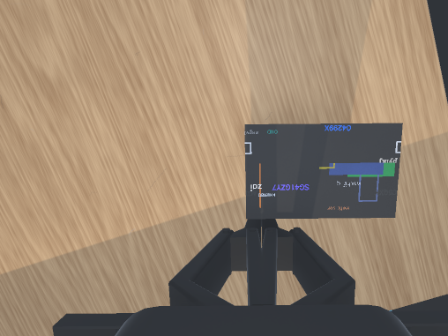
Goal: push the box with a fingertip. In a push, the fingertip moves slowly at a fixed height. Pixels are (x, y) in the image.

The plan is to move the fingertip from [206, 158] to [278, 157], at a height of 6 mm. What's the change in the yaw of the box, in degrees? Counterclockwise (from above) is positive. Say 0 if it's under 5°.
0

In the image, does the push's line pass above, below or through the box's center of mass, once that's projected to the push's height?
Through it

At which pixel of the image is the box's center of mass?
[305, 162]

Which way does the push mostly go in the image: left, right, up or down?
right
